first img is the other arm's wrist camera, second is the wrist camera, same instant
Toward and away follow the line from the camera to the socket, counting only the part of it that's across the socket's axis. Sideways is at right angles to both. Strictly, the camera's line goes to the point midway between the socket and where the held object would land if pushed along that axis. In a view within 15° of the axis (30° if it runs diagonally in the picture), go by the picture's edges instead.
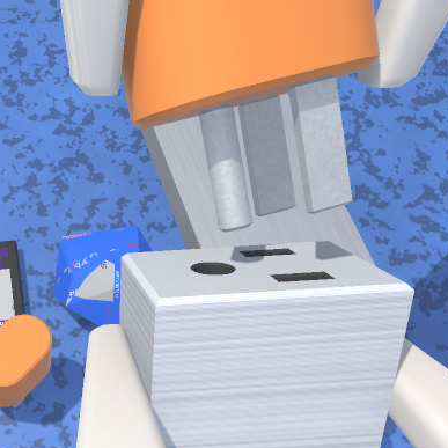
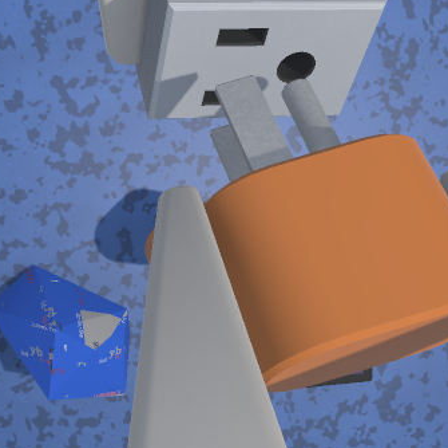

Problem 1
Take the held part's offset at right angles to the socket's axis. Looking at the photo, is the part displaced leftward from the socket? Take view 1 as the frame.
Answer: No
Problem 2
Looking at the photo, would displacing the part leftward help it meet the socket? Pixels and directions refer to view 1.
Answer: Yes
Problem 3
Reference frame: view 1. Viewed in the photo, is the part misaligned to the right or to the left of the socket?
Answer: Right
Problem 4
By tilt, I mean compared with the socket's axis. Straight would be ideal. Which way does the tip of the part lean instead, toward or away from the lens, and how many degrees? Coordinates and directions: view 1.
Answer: Toward the lens, 7°
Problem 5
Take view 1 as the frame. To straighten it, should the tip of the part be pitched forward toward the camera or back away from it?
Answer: The tip should be pitched back away from the camera.
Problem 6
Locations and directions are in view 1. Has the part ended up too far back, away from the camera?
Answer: Yes
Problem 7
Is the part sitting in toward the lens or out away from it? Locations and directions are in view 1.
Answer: out
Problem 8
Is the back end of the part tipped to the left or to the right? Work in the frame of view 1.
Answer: left
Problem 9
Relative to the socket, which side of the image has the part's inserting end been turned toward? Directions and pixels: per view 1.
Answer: Right
